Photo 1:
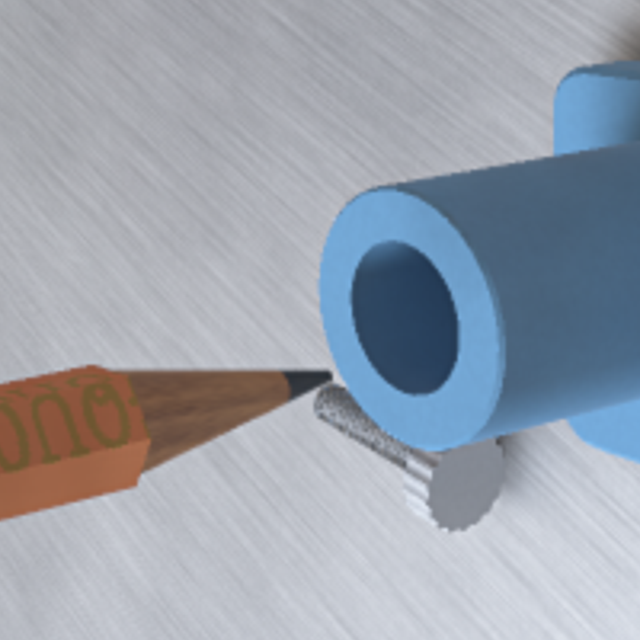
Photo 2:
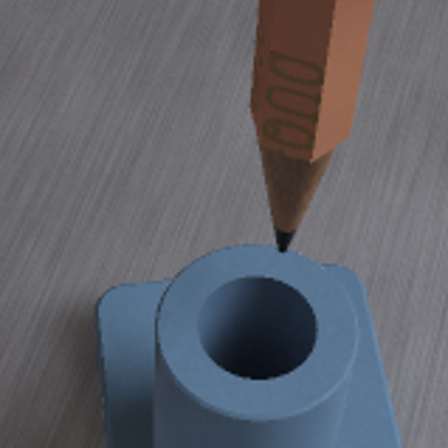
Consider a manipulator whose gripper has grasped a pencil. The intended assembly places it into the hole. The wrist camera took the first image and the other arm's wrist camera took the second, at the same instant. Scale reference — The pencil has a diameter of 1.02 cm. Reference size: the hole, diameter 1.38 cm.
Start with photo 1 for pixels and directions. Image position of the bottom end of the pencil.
(328, 375)

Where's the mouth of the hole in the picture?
(403, 317)

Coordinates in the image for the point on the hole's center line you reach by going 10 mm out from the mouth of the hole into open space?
(314, 337)

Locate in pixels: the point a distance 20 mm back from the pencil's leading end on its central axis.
(132, 420)

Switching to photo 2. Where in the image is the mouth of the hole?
(257, 326)

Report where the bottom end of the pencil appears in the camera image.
(282, 249)

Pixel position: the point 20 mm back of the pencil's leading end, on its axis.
(298, 132)

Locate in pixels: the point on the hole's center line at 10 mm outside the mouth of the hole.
(263, 278)

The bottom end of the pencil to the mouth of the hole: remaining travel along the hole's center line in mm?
10.9 mm

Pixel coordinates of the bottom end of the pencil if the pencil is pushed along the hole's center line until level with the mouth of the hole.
(275, 303)

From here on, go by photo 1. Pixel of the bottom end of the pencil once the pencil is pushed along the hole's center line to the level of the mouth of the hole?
(427, 353)

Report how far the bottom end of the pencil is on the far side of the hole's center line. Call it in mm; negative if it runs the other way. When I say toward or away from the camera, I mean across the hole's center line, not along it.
-1.8

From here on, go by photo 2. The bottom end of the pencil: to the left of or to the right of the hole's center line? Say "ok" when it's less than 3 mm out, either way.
ok

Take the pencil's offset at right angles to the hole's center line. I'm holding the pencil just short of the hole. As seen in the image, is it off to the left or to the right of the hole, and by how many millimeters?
To the right, 1.6 mm
